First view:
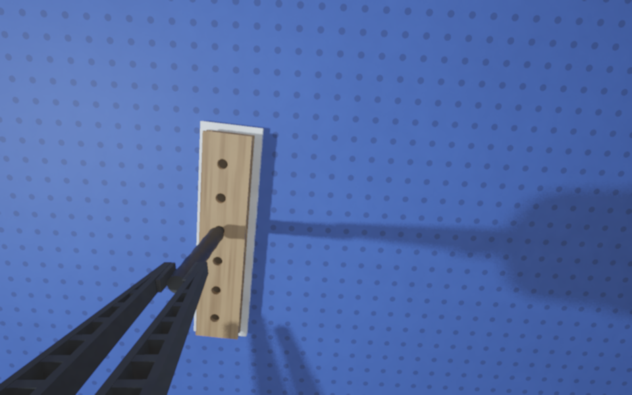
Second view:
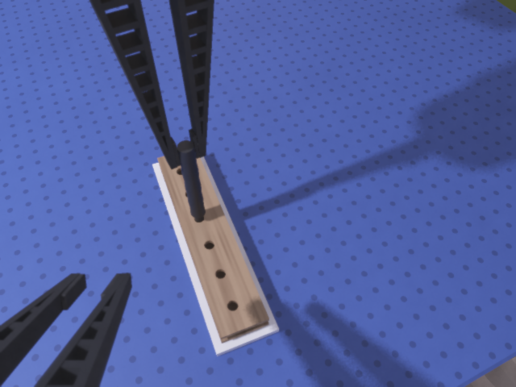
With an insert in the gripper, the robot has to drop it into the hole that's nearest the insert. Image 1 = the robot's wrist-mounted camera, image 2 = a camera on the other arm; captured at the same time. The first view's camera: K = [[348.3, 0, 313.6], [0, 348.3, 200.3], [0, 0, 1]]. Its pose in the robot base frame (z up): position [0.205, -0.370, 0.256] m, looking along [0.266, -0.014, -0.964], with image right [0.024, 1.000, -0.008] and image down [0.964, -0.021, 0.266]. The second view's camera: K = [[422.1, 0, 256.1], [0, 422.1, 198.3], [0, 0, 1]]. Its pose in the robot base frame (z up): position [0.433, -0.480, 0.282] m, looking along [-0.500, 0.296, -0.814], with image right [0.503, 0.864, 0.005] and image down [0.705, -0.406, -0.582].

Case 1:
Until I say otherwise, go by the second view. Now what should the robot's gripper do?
It's lined up and straight, so push it straight in.
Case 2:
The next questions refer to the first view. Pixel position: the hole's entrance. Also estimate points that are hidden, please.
(219, 230)
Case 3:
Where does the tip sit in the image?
(219, 230)
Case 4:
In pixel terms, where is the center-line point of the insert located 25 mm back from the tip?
(207, 245)
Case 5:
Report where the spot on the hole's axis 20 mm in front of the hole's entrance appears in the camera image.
(210, 242)
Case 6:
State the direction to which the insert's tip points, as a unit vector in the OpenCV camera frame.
[0.01, -0.27, 0.96]
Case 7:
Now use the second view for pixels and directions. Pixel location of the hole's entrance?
(199, 218)
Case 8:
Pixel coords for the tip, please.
(199, 218)
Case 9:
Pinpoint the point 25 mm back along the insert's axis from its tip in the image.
(195, 196)
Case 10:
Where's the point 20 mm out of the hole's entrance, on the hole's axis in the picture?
(195, 201)
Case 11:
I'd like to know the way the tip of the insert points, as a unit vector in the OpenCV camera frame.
[-0.01, 0.58, 0.81]
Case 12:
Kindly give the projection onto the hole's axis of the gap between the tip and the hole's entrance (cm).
0.0 cm
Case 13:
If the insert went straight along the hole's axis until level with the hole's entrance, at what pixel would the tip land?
(199, 218)
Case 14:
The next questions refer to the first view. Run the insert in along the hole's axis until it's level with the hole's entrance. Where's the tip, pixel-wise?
(219, 230)
